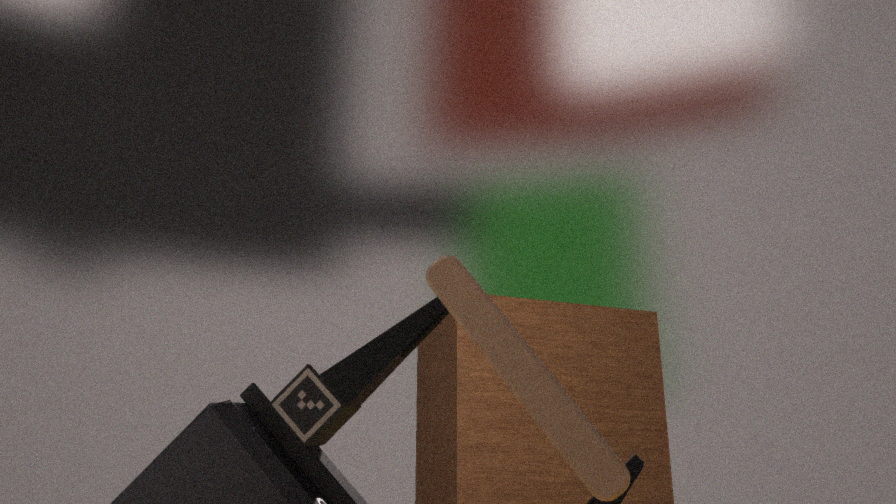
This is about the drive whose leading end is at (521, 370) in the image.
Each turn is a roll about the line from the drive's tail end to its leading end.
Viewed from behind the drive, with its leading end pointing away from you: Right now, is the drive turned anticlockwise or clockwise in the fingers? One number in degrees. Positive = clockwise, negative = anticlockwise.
-7
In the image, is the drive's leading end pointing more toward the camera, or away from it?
toward
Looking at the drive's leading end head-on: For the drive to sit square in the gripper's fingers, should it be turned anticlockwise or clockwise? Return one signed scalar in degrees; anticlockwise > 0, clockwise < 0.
7
